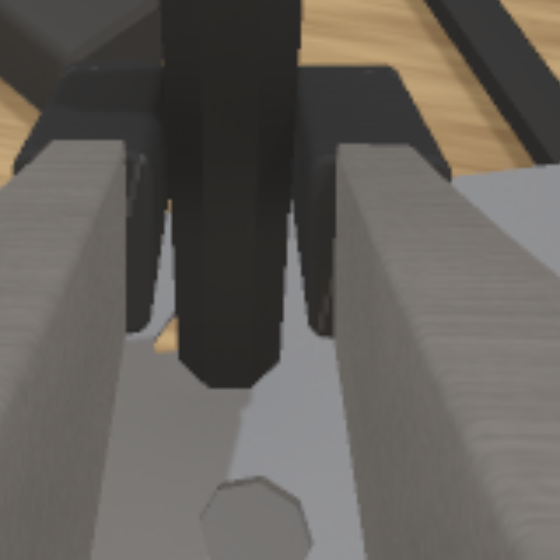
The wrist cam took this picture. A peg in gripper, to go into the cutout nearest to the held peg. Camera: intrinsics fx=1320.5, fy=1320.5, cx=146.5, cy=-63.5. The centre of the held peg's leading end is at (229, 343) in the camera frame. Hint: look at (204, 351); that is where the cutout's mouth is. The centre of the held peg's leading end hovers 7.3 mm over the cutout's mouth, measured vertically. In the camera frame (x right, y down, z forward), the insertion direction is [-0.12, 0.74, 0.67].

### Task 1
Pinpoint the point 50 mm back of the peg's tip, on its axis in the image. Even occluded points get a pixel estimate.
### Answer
(230, 58)
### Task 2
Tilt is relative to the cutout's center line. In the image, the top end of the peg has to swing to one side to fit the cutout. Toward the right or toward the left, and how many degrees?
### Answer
Toward the right, 8°
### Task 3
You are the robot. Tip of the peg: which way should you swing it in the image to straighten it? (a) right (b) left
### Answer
b
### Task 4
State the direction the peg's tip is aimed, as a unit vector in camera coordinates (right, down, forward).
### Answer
[0.04, 0.70, 0.71]
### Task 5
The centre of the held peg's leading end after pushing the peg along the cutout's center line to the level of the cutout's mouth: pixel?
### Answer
(219, 376)
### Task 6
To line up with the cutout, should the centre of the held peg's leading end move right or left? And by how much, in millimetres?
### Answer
Left, 2.4 mm
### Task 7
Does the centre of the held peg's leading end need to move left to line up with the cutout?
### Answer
Yes
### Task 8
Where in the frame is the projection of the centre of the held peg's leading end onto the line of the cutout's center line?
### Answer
(214, 317)
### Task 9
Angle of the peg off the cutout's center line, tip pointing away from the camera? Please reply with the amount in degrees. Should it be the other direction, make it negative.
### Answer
6
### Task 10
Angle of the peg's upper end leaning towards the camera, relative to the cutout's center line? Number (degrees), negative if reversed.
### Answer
6
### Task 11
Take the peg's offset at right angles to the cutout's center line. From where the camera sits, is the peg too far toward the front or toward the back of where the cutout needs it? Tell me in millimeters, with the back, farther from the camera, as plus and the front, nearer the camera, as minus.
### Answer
-2.6 mm
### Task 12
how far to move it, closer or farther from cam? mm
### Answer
farther, 2.6 mm
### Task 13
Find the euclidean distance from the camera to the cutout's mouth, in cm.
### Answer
16.2 cm
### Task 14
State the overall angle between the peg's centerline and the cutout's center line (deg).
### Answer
10 degrees
